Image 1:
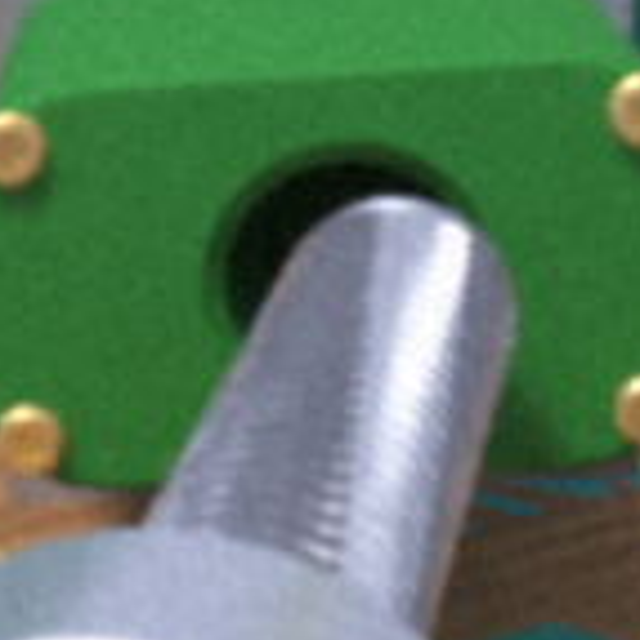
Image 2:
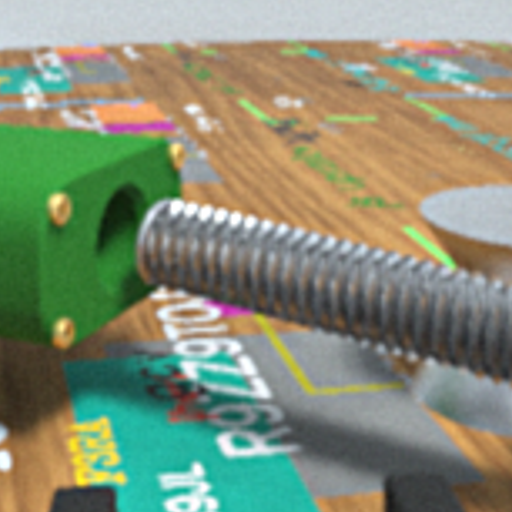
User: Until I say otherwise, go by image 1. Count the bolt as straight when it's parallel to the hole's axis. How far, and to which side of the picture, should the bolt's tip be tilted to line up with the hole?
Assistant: 9° to the left
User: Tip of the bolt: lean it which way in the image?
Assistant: Left
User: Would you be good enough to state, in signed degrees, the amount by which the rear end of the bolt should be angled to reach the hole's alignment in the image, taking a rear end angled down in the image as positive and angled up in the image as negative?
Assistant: -3°
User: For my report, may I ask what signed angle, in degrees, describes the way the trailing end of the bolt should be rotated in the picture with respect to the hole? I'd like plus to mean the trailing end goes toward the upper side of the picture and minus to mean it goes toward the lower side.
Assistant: +3°
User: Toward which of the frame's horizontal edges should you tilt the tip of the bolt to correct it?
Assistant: Toward the bottom edge
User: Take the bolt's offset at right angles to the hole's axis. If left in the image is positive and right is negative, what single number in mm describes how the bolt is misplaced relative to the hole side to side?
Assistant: -4 mm
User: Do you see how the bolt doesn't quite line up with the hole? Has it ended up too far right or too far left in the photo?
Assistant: It's ended up too far right.
